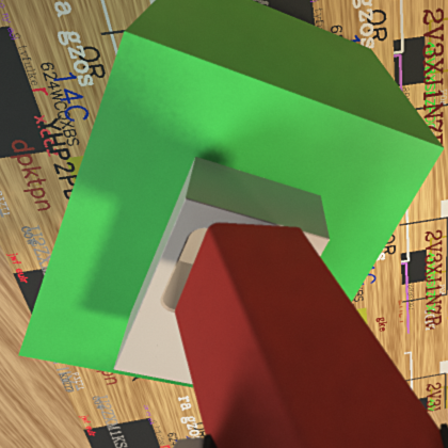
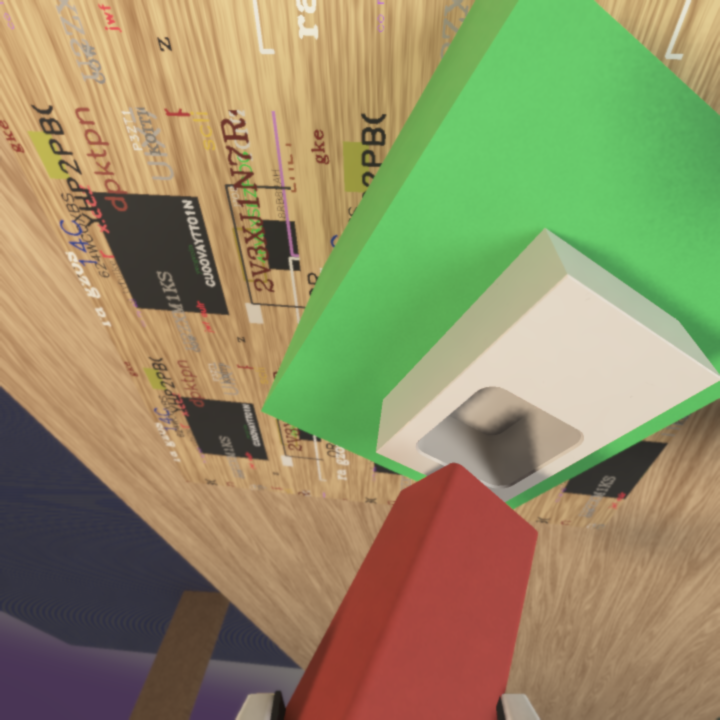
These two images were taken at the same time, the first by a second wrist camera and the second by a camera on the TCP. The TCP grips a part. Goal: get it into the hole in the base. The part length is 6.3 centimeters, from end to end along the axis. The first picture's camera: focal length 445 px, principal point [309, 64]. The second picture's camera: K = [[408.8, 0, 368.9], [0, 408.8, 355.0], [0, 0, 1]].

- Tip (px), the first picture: [241, 270]
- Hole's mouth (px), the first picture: [227, 281]
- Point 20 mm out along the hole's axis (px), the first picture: [223, 339]
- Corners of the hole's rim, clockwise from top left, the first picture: [194, 226], [297, 254], [257, 329], [158, 307]
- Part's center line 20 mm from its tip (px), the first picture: [267, 328]
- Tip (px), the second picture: [463, 511]
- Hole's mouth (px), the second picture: [495, 443]
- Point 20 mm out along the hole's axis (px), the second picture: [504, 509]
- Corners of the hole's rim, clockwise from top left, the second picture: [411, 448], [489, 382], [589, 438], [500, 490]
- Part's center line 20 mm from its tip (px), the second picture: [439, 576]
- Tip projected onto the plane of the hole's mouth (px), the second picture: [461, 473]
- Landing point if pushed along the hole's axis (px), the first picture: [242, 238]
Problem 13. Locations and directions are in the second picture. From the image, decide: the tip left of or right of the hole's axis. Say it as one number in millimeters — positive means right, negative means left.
-11
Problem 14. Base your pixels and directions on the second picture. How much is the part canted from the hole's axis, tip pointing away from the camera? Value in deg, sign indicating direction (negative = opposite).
7
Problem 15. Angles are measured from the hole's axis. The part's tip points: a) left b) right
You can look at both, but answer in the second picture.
b
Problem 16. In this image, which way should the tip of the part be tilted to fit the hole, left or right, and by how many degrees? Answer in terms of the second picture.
Left, 20 degrees
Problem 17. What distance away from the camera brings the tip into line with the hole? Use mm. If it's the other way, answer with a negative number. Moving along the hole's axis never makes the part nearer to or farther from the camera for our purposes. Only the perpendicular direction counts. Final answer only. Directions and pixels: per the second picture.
-14
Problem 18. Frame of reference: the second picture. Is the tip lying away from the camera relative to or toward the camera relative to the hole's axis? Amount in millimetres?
14 mm away
